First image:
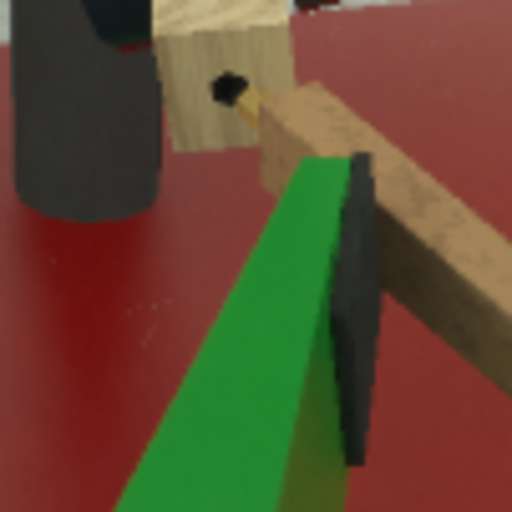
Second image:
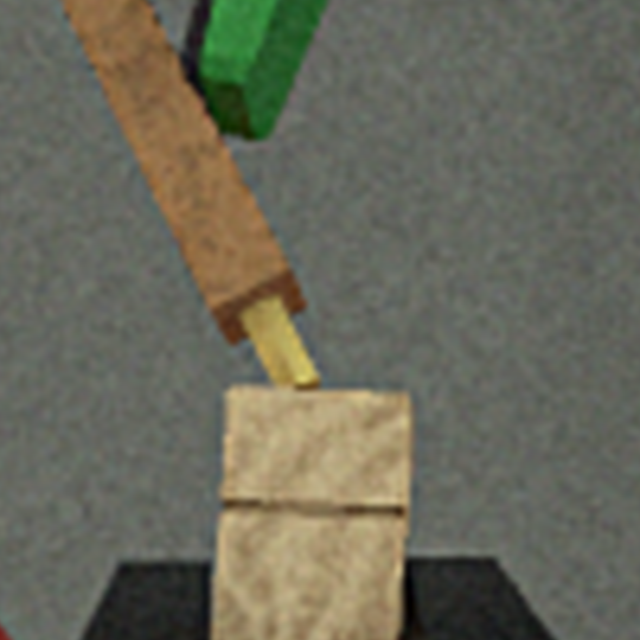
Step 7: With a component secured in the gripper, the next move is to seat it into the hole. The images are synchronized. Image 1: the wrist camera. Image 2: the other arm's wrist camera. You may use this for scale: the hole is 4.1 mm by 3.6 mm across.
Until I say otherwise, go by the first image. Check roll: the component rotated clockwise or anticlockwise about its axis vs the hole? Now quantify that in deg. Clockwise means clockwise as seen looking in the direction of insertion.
Can't tell exactly from this view: probably between 30° clockwise and 7° anticlockwise. A closer look or another angle would help.

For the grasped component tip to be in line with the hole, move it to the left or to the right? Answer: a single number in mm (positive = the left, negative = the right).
1.9

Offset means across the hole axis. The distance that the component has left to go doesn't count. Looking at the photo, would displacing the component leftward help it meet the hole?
Yes

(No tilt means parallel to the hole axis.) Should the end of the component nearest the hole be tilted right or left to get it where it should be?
right

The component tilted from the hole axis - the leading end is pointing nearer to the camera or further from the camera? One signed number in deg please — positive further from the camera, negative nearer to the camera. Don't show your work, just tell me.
-1
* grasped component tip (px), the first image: x=250, y=101
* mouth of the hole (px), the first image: x=230, y=89
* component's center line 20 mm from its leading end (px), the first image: x=367, y=200
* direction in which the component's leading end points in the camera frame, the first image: [-0.64, -0.53, 0.56]
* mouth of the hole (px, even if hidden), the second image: x=324, y=412
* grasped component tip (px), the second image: x=301, y=390
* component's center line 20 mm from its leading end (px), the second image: x=190, y=170
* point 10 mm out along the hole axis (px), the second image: x=331, y=283
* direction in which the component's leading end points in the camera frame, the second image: [0.42, 0.85, -0.33]
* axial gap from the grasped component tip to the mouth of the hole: 1.7 mm
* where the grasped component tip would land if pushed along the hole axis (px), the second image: x=299, y=412
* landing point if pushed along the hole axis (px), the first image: x=249, y=92

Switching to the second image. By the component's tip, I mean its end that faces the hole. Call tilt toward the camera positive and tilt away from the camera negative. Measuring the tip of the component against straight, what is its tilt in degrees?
+5°

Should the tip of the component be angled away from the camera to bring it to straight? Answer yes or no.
yes
